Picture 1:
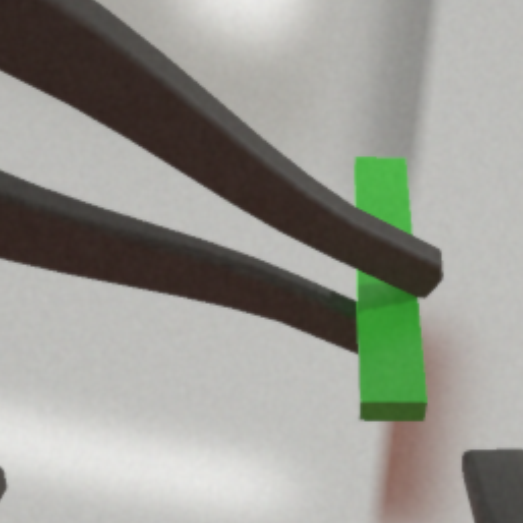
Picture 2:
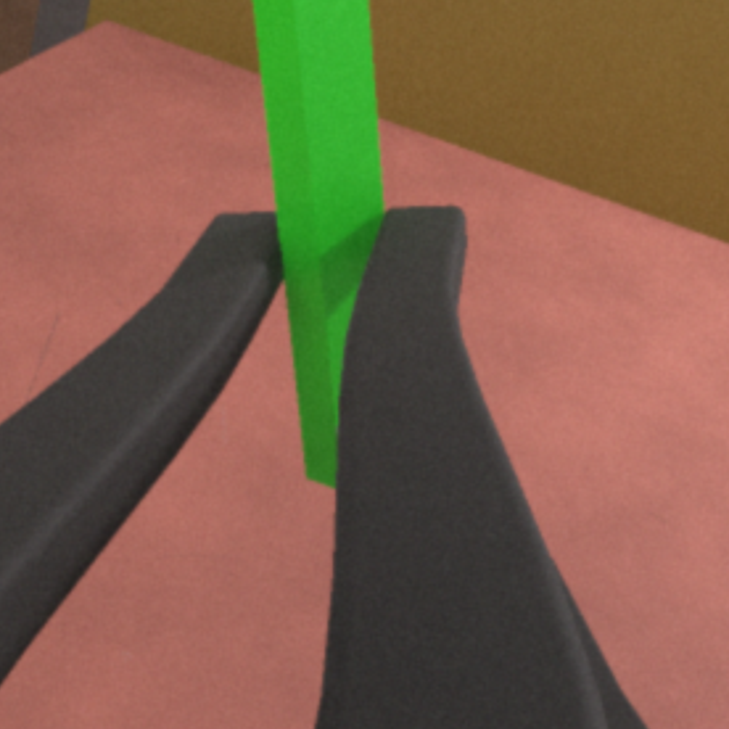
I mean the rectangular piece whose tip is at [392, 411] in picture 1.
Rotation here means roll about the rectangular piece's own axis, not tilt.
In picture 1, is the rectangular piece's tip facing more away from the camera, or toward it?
toward
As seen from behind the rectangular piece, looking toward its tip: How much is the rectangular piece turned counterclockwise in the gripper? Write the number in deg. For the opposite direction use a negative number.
-29
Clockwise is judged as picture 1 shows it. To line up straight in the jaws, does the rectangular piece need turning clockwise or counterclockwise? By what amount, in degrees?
clockwise, 29°
